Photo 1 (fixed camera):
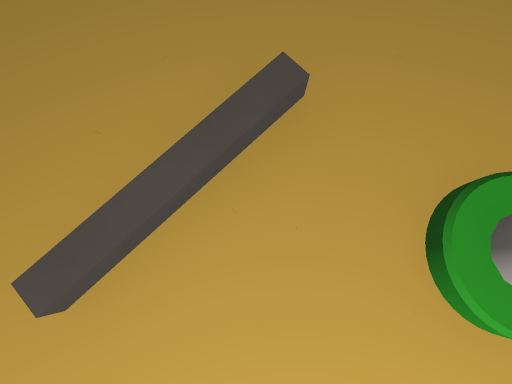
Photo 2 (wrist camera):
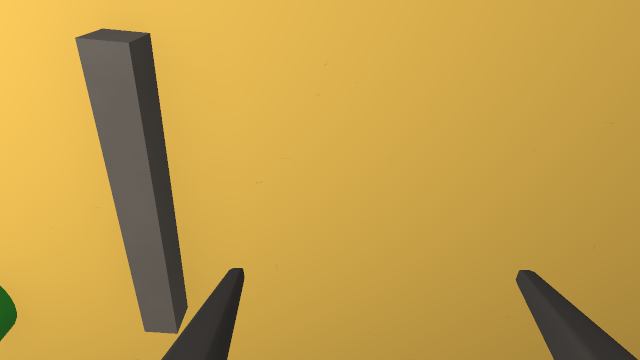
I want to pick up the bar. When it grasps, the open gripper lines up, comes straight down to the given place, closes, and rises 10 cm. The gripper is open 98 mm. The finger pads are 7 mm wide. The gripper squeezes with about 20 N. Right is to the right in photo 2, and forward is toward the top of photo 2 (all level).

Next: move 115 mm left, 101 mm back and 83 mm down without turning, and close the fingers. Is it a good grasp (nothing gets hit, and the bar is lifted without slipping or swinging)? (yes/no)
yes

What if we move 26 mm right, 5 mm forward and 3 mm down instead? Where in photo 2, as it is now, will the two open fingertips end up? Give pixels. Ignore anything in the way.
(316, 257) and (591, 259)

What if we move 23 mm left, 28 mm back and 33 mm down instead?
(215, 264) and (421, 266)

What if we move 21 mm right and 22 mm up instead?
(299, 325) and (617, 328)
